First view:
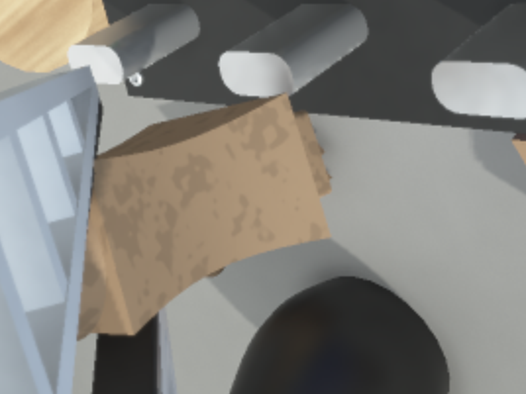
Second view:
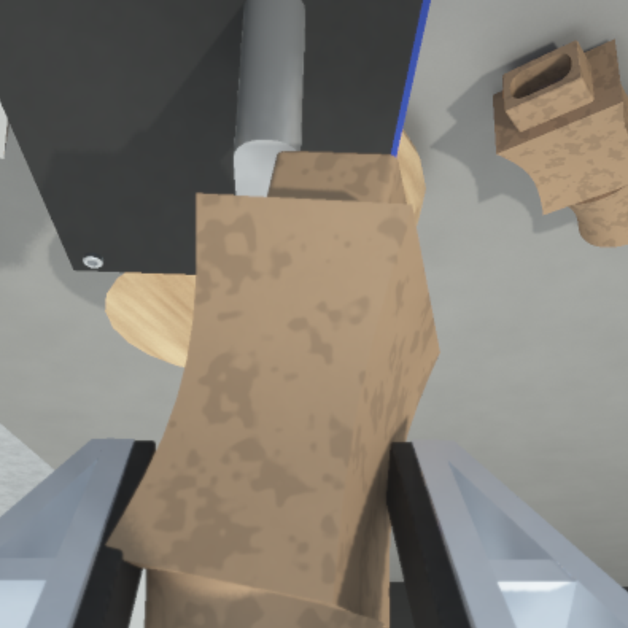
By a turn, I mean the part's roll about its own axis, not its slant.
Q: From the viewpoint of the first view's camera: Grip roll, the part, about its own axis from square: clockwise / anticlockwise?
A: Anticlockwise
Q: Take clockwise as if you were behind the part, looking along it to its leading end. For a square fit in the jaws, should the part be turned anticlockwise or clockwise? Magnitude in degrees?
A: Clockwise, 16°
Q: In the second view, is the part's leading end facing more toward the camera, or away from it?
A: Away
